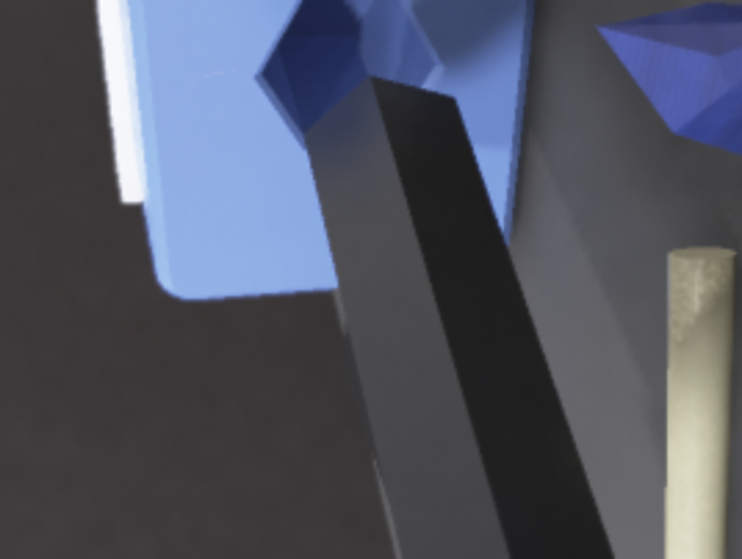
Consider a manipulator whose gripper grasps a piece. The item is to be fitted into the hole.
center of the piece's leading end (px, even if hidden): (387, 151)
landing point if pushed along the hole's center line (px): (358, 70)
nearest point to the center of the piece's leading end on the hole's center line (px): (378, 153)
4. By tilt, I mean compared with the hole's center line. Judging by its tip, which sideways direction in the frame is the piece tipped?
Right
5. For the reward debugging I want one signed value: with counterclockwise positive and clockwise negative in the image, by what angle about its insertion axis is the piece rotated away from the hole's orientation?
-16°
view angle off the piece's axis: 34°
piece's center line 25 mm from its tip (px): (421, 267)
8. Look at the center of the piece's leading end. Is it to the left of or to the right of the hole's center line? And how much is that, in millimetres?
1.2 mm right
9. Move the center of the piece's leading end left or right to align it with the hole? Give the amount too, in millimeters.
1.2 mm left
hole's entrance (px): (350, 73)
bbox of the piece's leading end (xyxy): [310, 80, 461, 216]
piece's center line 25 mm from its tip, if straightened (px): (428, 266)
